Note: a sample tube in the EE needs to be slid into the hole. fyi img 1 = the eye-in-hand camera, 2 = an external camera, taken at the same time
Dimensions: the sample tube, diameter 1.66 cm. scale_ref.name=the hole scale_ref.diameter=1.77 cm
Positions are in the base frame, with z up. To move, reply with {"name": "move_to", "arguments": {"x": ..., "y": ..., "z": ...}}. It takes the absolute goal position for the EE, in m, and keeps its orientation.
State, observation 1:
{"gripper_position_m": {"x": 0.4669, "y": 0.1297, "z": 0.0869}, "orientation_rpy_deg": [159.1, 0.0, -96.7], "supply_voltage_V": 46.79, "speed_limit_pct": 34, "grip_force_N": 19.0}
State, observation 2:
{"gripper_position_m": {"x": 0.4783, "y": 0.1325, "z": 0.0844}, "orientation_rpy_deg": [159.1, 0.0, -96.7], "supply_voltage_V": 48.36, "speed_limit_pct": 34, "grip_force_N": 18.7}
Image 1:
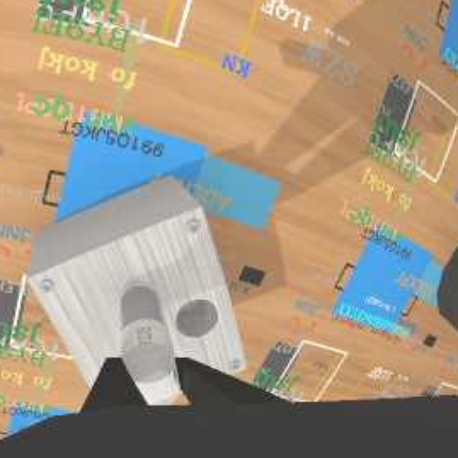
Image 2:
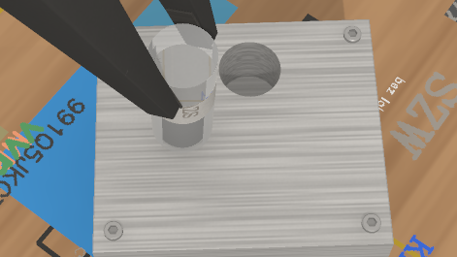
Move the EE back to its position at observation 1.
{"name": "move_to", "arguments": {"x": 0.4669, "y": 0.1297, "z": 0.0869}}
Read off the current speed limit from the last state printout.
34%
